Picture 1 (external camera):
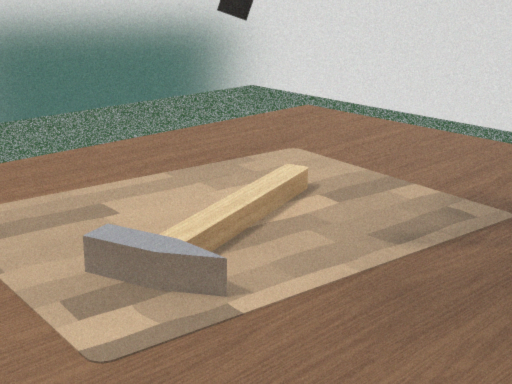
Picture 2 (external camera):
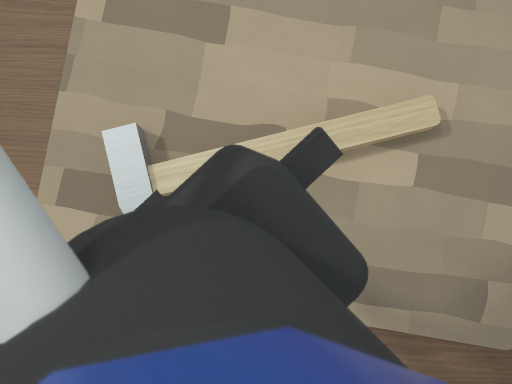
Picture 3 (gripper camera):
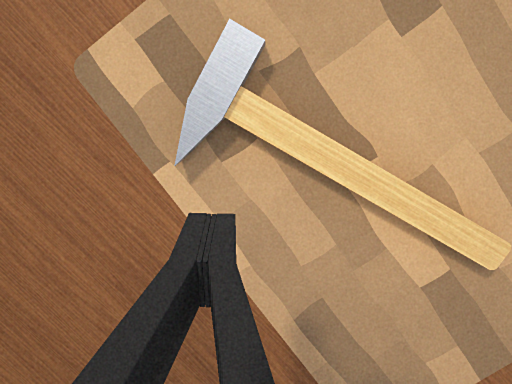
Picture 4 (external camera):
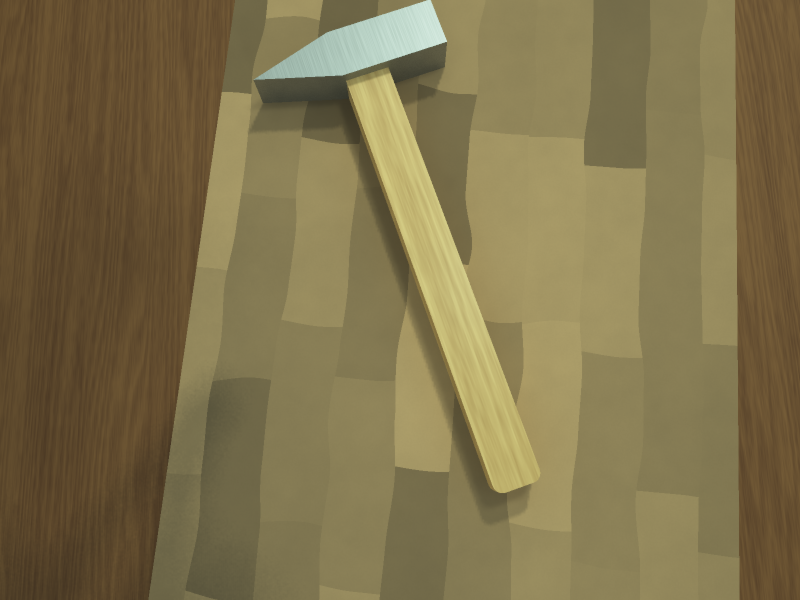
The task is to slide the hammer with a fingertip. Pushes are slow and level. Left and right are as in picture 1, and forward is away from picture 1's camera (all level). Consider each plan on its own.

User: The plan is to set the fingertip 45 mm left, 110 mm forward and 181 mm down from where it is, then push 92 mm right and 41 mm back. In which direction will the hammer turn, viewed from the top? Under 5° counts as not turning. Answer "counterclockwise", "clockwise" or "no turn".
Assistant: clockwise

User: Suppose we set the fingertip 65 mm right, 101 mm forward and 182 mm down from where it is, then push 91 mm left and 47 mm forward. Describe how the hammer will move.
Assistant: It slides, and turns counterclockwise by about 25° (seen from above).

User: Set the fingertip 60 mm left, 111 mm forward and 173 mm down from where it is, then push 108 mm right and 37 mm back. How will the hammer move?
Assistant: It slides, and turns clockwise by about 35° (seen from above).

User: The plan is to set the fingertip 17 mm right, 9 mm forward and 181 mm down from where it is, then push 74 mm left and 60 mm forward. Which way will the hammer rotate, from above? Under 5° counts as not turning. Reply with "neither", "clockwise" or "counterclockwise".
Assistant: counterclockwise

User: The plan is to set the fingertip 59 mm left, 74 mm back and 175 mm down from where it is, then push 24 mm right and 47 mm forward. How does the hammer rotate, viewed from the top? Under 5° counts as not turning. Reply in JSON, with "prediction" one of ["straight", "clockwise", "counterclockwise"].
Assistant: {"prediction": "counterclockwise"}

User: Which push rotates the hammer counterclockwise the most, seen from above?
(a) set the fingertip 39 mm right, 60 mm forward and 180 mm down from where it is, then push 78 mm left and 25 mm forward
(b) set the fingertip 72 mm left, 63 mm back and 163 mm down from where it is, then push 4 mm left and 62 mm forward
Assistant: (a)

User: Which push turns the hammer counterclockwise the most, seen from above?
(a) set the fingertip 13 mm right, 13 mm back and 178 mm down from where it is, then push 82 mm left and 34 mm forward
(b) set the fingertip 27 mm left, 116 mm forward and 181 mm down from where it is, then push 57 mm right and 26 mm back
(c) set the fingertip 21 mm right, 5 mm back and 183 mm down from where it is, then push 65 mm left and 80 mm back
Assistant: (a)
